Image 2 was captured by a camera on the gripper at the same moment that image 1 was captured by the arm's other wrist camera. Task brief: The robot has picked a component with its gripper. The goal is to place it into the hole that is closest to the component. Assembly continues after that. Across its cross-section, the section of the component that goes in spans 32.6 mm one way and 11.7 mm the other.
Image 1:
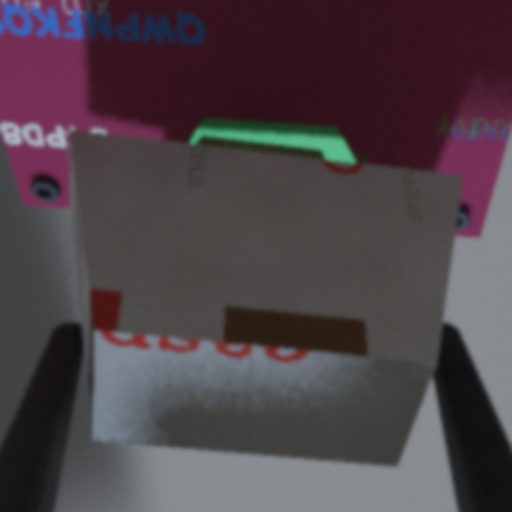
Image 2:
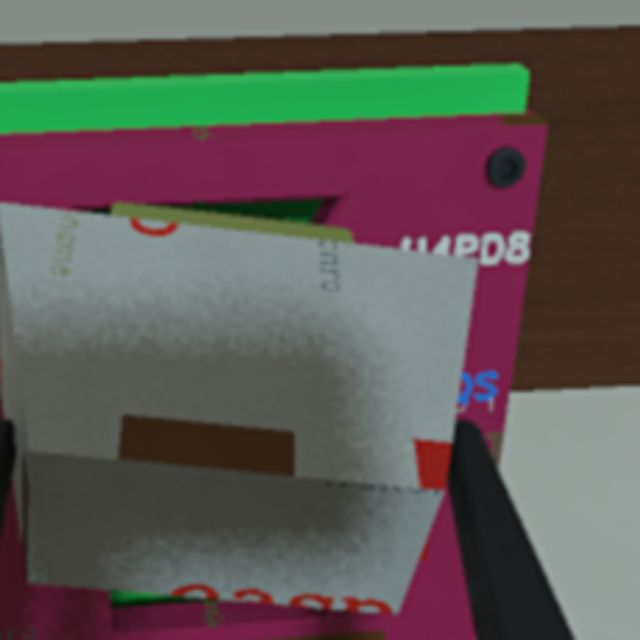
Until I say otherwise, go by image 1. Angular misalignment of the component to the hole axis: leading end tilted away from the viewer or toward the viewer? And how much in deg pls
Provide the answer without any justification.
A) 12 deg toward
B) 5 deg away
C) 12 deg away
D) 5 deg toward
C

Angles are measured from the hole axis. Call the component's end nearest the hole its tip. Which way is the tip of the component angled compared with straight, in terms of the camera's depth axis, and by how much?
Away from the camera, 12°

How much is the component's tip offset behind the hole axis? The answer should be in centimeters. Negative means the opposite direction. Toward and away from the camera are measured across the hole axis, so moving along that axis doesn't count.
0.14

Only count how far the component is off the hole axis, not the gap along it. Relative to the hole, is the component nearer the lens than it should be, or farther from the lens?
Farther

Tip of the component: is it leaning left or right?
Left.

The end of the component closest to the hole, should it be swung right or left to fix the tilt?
It should be swung right.

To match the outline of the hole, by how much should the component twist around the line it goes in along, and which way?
Anticlockwise, 8°.

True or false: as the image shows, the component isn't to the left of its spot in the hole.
False

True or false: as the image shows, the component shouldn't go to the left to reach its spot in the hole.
True
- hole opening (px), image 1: (269,157)
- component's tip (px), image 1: (257,170)
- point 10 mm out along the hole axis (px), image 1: (263,200)
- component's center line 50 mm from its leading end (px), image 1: (257,380)
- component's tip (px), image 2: (227,249)
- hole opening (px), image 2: (213,252)
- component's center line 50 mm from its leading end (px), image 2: (227,510)
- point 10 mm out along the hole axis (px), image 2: (220,280)
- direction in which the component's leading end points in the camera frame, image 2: [0.00, -0.69, 0.72]
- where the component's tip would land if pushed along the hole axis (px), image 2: (226,244)
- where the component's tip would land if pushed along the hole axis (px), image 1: (258,162)
